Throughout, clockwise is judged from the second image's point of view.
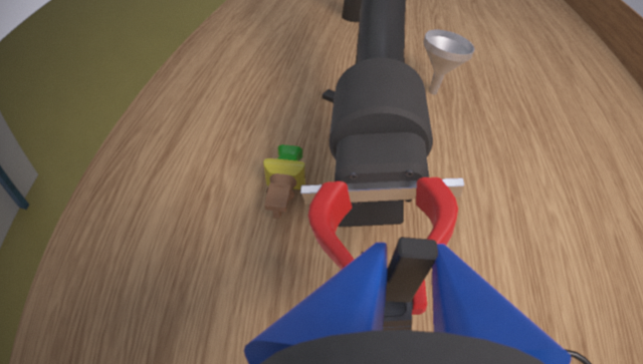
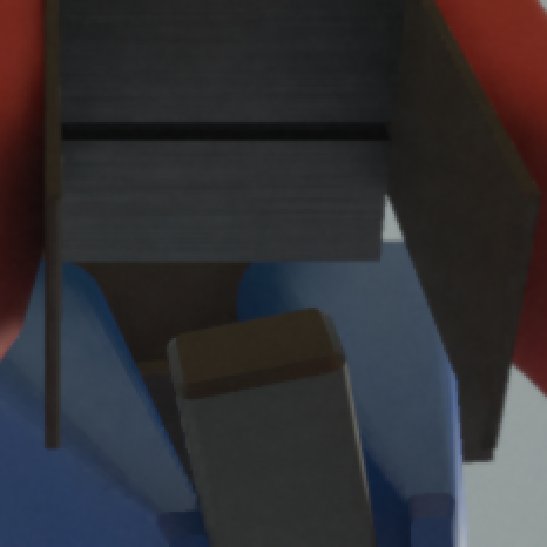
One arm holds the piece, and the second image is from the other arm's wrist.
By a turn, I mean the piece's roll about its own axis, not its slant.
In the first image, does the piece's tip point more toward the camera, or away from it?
away

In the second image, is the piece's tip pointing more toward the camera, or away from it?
toward

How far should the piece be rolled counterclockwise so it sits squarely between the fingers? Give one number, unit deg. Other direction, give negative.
4
